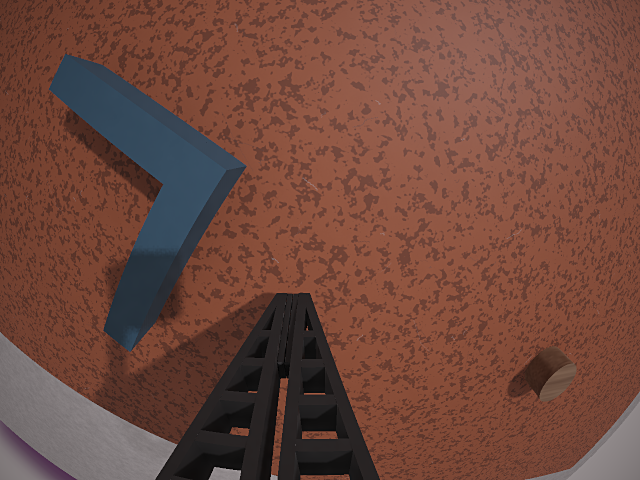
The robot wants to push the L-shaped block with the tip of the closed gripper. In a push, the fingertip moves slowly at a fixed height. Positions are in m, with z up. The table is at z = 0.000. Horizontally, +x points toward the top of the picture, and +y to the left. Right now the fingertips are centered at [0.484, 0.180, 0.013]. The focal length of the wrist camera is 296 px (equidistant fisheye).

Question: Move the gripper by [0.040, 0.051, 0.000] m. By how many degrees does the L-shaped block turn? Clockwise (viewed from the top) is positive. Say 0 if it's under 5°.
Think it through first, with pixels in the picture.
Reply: The push goes from [293, 300] to [169, 209].
In the picture, it goes mostly left.
The center of mass is at [142, 191].
The push's line passes through the center of mass.
Pushing left, through the center of mass, slides it with almost no turn.
Answer: 0
